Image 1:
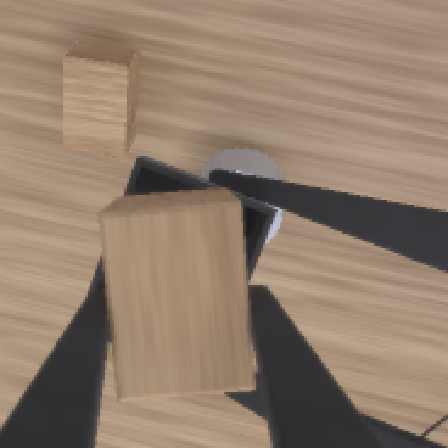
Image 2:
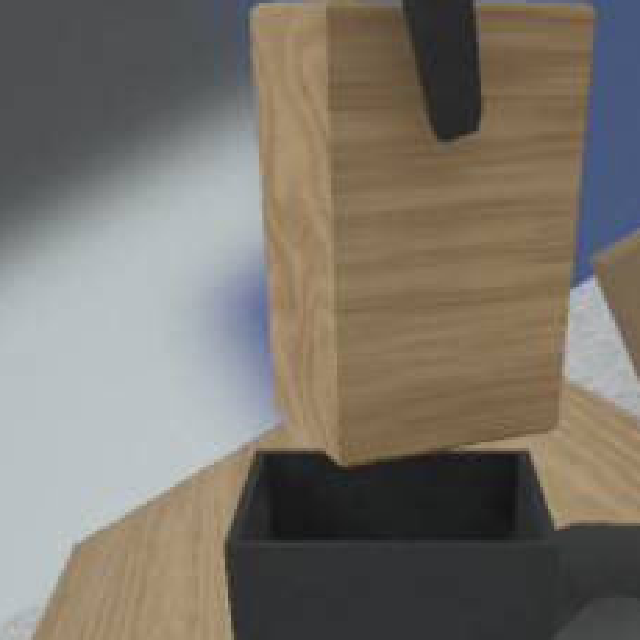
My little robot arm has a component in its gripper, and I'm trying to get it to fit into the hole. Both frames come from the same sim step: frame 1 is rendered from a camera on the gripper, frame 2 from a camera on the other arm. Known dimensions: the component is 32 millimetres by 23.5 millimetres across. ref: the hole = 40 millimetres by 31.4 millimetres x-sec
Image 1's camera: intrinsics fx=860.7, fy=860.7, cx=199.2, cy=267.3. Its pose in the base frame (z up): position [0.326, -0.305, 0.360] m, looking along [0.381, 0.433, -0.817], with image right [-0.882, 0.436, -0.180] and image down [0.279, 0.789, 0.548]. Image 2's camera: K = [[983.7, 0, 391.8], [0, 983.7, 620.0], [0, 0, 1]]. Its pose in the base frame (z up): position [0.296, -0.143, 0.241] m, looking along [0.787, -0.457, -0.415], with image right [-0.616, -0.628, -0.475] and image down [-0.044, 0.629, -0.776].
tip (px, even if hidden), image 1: (177, 264)
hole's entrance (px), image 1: (175, 270)
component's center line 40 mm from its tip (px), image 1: (178, 294)
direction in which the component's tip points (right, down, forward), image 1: [-0.03, -0.14, 0.99]
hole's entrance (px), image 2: (392, 492)
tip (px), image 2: (413, 423)
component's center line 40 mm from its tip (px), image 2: (416, 97)
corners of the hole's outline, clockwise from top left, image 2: (265, 452), (519, 452), (546, 540), (238, 540)
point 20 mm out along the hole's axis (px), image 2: (392, 353)
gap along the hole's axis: 10.2 mm
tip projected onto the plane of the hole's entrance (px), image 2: (412, 491)
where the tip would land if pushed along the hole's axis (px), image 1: (177, 258)

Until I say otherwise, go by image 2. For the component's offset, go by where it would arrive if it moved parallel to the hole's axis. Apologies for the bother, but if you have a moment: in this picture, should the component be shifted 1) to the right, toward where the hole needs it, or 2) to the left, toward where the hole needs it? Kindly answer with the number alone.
2

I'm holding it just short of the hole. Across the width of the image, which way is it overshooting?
To the right.

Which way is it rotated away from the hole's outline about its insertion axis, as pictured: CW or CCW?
CCW

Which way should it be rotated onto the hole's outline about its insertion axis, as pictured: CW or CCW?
CW

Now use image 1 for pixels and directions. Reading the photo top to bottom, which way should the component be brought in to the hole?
Toward the bottom

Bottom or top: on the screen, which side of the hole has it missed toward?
top
